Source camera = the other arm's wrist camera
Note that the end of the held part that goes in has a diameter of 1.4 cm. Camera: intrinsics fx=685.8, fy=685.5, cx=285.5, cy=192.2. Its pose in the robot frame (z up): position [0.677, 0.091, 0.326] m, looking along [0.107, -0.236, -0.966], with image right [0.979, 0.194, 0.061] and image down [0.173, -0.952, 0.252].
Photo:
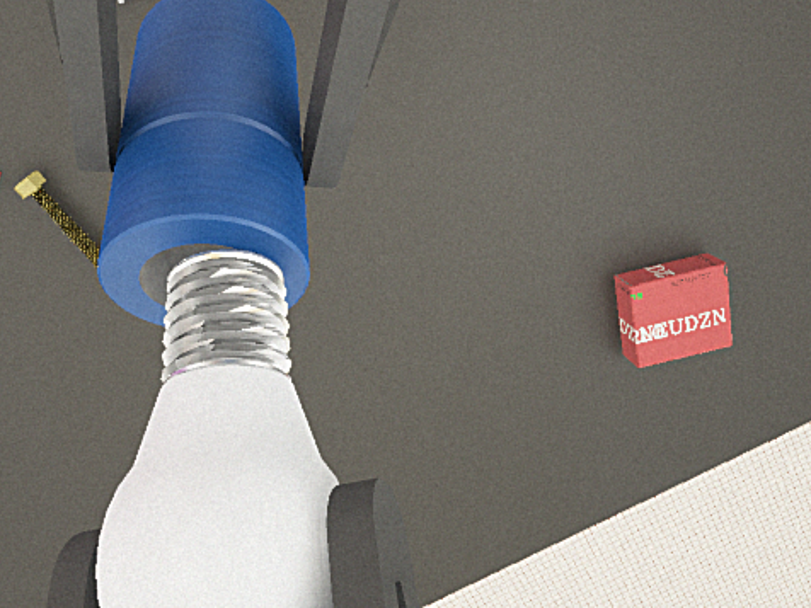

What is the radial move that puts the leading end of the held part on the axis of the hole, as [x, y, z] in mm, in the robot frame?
[-2.3, -1.6, -0.8]
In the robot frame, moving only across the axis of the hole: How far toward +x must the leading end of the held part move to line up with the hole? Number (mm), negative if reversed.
-2.3
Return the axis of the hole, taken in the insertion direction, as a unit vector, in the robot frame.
[-0.09, 0.57, -0.82]
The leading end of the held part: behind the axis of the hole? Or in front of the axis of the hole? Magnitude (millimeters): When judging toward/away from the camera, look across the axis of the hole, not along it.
in front, 1.5 mm
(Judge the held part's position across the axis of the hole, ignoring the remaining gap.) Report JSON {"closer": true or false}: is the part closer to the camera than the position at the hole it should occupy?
{"closer": true}
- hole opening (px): (204, 281)
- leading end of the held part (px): (226, 278)
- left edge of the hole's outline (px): (139, 279)
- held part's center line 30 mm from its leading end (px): (229, 564)
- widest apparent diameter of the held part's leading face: 114 px
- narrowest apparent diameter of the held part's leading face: 59 px
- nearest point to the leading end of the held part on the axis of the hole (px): (204, 284)
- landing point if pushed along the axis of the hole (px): (226, 275)
